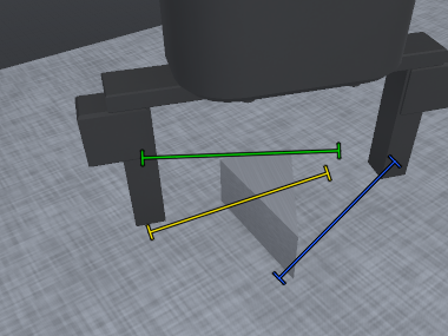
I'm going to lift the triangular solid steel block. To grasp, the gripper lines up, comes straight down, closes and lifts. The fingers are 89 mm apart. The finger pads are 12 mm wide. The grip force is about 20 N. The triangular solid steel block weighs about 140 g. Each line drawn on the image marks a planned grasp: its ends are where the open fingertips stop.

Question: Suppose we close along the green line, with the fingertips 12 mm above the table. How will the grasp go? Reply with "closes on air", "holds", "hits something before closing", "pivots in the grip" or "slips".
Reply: closes on air
